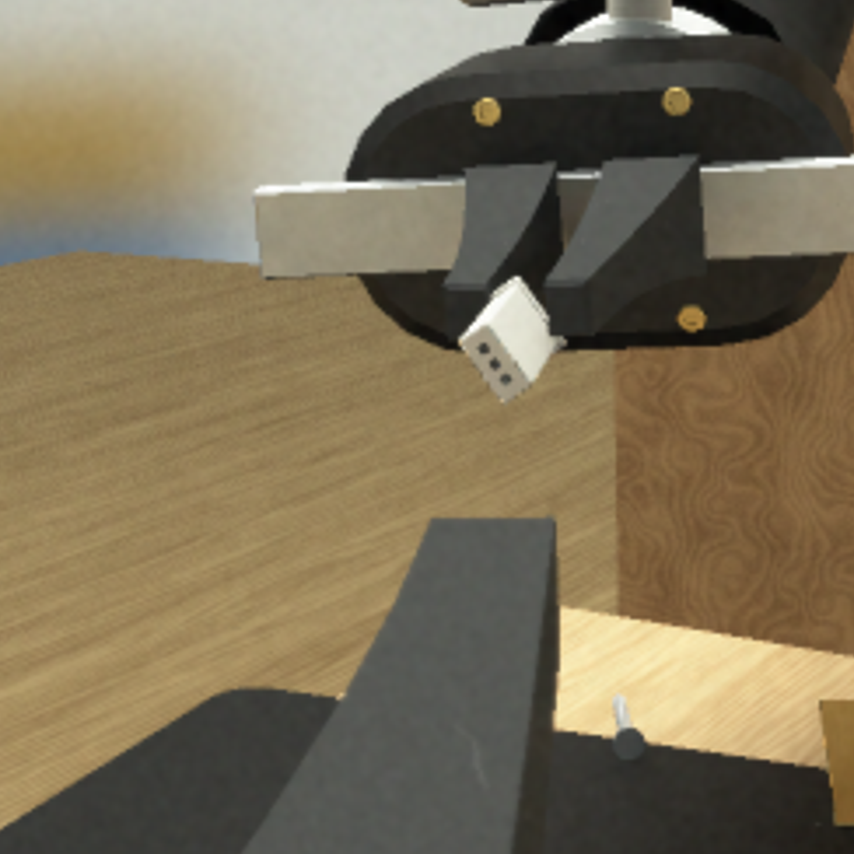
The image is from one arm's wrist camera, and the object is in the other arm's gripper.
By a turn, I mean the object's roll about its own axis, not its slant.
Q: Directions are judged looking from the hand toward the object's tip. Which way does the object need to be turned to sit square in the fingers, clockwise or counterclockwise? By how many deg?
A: Counterclockwise, 32°
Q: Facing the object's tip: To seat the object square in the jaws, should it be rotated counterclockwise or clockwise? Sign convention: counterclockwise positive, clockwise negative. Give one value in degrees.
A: -32
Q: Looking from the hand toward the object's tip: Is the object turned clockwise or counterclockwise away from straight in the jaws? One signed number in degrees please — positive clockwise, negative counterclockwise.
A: 32
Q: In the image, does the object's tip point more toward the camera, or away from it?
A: Toward
